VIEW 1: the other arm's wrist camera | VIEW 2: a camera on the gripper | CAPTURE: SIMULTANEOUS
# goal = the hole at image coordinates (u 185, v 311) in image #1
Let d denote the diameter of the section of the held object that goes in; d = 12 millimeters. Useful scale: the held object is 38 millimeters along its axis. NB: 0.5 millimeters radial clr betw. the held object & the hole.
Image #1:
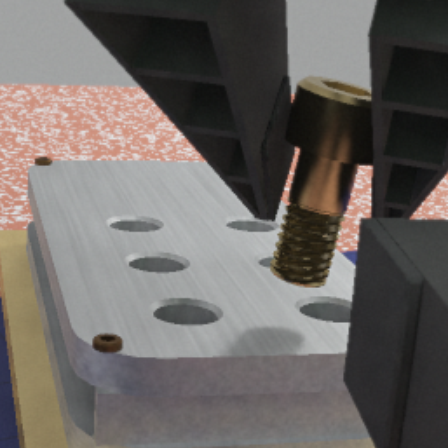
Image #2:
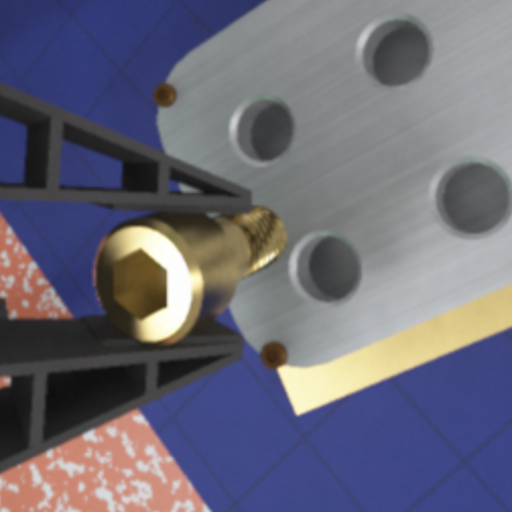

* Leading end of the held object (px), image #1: (297, 276)
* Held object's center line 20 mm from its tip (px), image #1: (323, 180)
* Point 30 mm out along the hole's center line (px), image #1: (195, 164)
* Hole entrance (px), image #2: (261, 130)
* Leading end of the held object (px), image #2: (259, 235)
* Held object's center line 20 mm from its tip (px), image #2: (205, 257)
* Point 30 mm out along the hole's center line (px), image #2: (184, 111)
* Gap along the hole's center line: 9 mm
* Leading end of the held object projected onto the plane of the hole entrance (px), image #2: (279, 233)
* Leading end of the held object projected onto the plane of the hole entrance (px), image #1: (292, 320)
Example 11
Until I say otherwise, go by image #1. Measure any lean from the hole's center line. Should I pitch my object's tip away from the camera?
No.
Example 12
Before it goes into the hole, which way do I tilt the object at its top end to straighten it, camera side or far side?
Far side
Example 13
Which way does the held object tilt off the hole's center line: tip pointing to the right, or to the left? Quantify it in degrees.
9° left
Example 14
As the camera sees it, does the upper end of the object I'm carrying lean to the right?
Yes
